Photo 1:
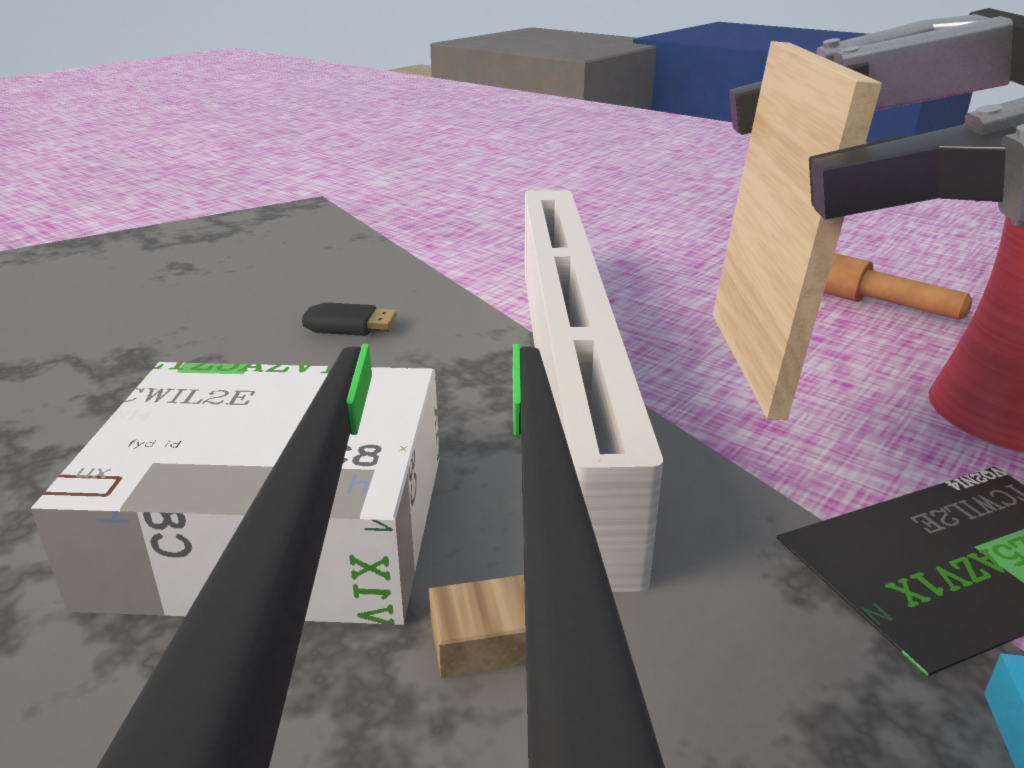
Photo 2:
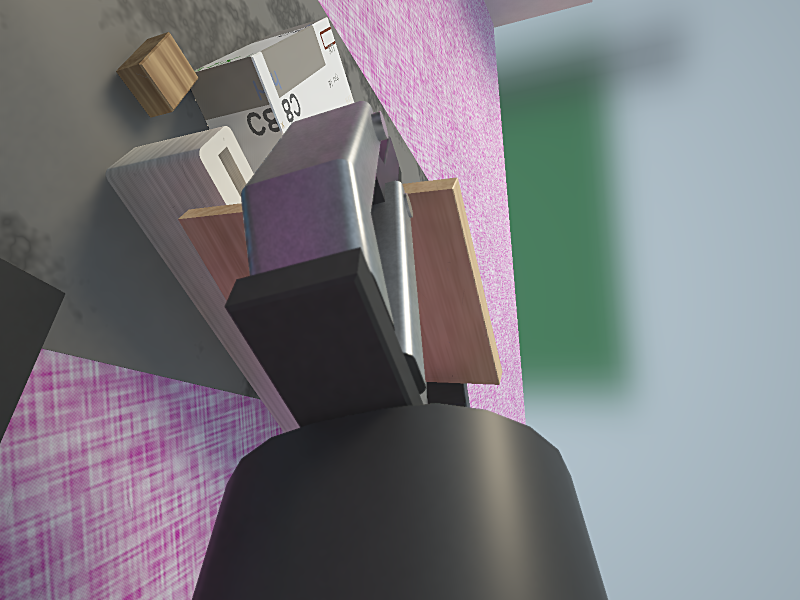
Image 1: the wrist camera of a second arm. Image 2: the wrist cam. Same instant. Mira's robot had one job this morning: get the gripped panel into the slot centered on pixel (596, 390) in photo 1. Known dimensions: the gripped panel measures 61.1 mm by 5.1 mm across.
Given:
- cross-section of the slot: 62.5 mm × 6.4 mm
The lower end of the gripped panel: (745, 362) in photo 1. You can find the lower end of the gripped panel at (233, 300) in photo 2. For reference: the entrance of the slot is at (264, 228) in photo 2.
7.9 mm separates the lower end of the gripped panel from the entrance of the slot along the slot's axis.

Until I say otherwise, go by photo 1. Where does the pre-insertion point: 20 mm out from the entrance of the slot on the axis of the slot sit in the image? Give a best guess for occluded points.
(600, 324)
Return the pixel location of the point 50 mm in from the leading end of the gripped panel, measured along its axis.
(789, 180)
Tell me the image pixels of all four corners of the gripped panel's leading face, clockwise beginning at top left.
(712, 315), (728, 316), (787, 420), (766, 419)
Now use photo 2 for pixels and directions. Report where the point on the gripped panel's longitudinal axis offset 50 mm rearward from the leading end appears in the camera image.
(379, 296)
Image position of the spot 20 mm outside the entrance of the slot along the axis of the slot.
(311, 221)
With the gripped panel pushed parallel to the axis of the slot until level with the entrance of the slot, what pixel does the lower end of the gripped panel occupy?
(212, 302)
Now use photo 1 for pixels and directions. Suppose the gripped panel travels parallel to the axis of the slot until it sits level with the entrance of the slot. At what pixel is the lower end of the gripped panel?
(741, 387)
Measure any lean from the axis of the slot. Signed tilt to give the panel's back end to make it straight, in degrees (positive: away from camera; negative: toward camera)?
-2°
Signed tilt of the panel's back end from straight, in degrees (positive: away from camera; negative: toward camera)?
+2°
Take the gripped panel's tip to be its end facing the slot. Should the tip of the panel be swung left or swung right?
It should be swung right.
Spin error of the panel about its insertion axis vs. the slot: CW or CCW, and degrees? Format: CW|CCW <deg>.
CW 2
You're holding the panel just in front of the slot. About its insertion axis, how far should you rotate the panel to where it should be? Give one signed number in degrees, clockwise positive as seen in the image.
-2°
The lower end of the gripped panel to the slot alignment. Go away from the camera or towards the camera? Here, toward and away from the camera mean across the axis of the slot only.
Towards
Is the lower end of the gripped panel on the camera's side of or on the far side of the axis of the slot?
Far side
